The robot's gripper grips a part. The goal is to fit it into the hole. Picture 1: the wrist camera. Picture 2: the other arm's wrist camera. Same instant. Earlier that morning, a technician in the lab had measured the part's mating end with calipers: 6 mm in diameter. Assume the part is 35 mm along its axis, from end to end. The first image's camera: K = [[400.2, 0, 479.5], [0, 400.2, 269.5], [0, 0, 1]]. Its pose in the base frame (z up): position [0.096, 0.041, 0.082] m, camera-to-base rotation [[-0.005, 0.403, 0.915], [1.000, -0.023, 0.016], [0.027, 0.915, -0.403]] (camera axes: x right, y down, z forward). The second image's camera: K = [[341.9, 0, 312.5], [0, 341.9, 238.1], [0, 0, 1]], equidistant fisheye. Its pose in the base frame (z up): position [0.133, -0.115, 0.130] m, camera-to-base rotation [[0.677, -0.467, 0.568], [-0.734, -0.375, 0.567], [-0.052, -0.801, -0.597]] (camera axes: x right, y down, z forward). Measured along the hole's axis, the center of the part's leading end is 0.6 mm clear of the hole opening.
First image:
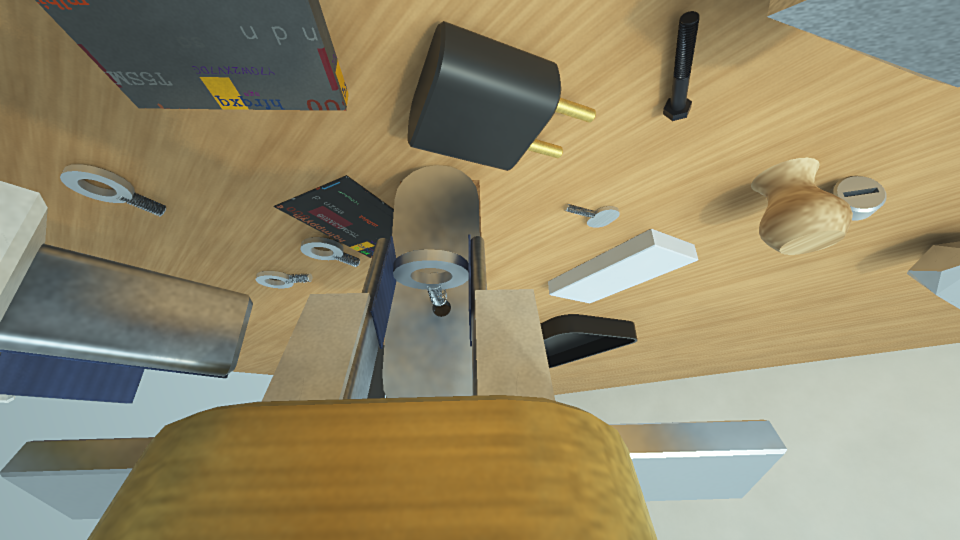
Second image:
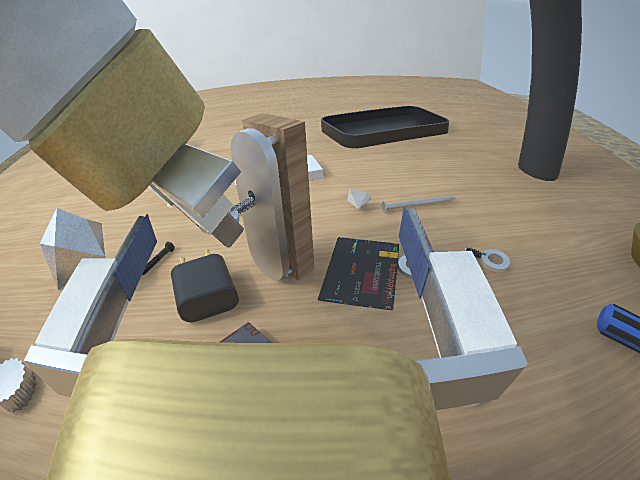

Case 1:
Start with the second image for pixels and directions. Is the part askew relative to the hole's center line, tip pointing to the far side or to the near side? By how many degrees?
0°
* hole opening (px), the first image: [441, 307]
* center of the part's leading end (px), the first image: [438, 298]
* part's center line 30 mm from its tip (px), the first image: [429, 262]
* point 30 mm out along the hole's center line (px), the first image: [432, 274]
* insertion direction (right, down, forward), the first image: [-0.01, 0.40, 0.92]
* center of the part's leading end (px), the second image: [252, 201]
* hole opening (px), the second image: [251, 195]
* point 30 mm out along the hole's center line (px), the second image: [208, 218]
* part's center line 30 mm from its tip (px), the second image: [209, 225]
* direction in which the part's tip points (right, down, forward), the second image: [0.68, -0.47, 0.57]
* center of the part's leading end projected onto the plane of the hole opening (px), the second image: [253, 201]
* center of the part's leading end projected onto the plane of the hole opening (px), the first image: [439, 298]
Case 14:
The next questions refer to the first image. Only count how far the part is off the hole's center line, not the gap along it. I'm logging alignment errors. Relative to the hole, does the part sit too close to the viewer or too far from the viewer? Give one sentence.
It sits too far from the viewer.
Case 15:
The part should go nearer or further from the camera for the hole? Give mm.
Nearer, 3.5 mm.
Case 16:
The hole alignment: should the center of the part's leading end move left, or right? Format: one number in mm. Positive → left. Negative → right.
-0.1
